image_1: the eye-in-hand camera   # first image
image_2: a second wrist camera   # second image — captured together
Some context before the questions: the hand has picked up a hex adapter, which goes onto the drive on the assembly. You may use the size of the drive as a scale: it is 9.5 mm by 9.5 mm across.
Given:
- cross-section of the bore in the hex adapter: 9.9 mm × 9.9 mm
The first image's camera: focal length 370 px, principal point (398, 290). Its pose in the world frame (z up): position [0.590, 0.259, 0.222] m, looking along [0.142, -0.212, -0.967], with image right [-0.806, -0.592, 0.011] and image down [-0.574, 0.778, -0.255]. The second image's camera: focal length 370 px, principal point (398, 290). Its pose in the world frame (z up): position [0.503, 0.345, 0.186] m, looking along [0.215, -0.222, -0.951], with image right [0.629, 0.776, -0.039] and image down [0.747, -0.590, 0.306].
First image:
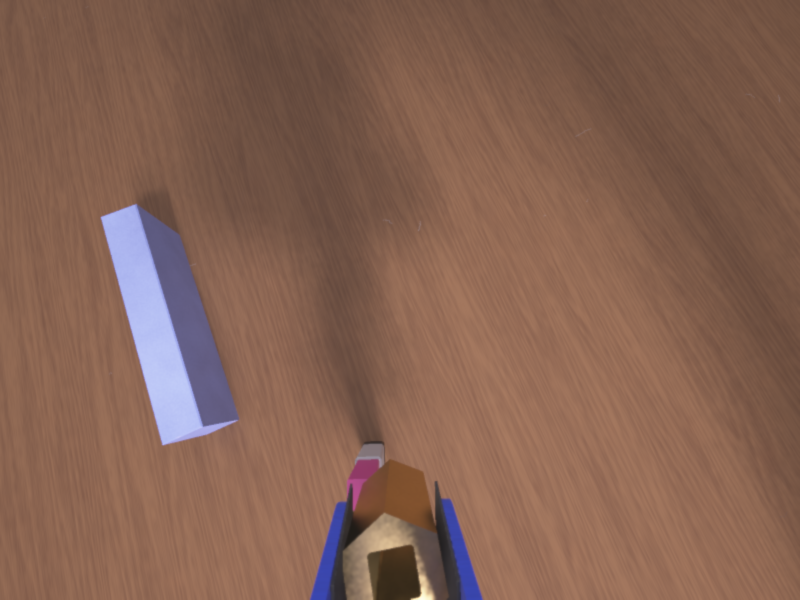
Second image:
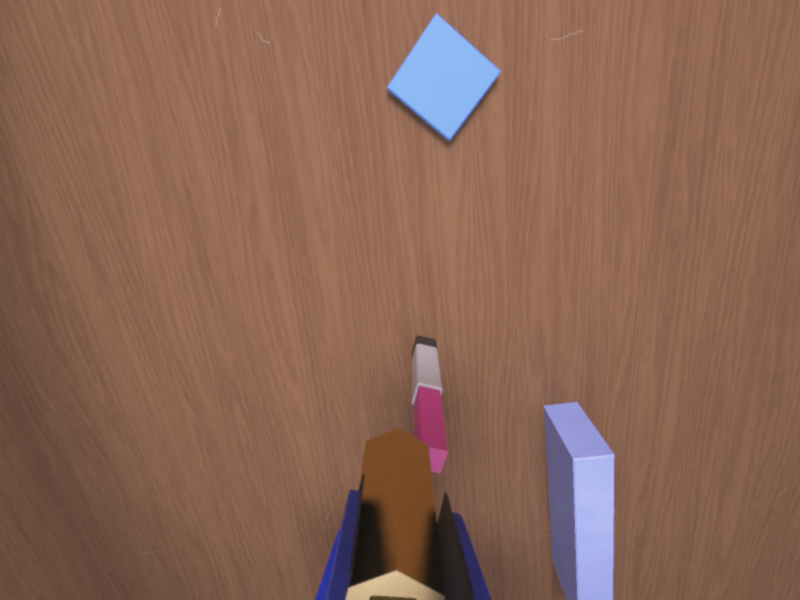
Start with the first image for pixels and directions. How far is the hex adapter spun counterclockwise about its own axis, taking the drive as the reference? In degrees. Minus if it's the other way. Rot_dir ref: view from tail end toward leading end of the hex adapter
9.1

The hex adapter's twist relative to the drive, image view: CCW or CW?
CCW

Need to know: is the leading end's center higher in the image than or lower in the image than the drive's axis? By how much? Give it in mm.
higher, 0.2 mm

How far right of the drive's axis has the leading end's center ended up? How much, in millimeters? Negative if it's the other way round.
11.8

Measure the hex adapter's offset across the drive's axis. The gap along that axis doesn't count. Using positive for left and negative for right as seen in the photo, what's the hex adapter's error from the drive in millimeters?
-11.8 mm

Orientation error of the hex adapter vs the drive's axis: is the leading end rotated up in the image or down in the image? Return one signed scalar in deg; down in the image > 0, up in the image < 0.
-3.4

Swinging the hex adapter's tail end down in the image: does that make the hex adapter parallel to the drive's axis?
no
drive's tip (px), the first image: (360, 494)
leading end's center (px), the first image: (396, 496)
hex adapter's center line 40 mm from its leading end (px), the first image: (394, 558)
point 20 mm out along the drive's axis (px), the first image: (354, 514)
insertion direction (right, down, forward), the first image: [-0.01, 0.26, 0.97]
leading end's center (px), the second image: (395, 458)
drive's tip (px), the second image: (430, 459)
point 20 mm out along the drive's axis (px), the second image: (433, 511)
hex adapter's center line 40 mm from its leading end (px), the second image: (393, 583)
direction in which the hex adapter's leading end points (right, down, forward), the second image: [0.01, -0.25, 0.97]
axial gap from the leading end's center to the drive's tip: 3.0 mm
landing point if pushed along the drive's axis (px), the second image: (396, 451)
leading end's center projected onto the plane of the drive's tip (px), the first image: (396, 493)
